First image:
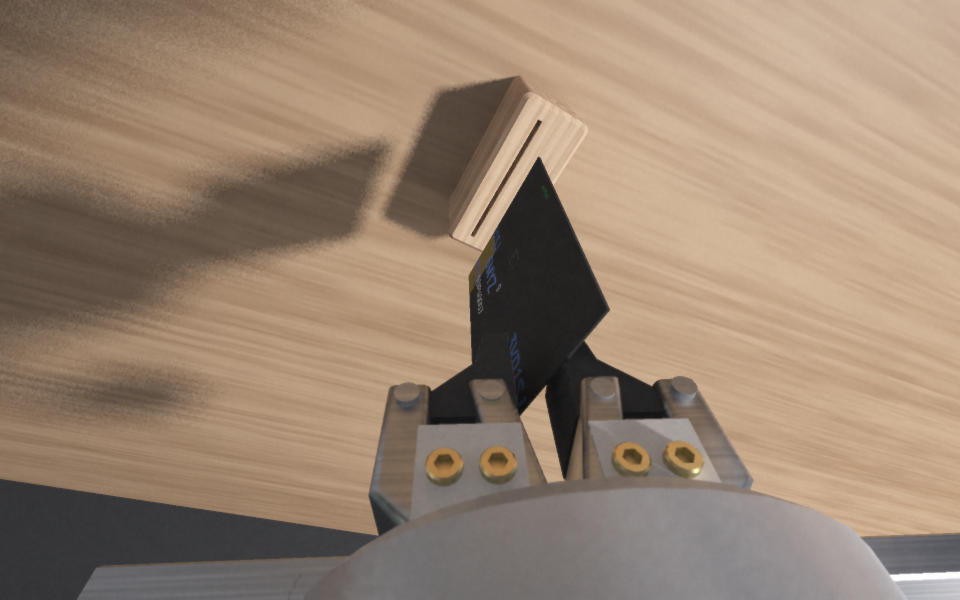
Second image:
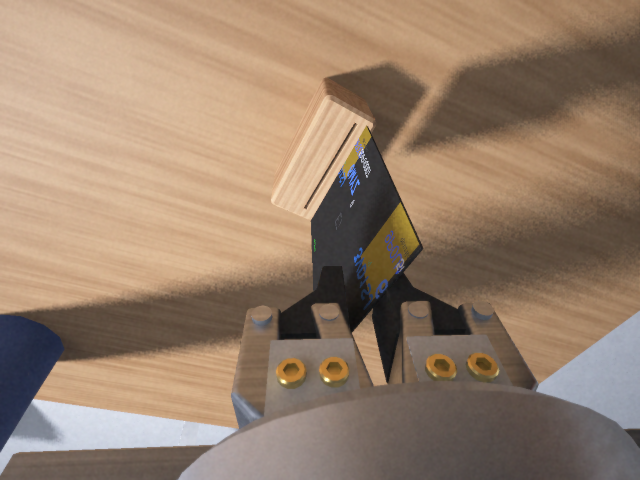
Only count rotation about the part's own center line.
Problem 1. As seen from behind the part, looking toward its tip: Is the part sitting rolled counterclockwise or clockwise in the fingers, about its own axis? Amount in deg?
Clockwise, 27°
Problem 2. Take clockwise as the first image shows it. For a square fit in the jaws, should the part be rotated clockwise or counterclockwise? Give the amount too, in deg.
Counterclockwise, 27°
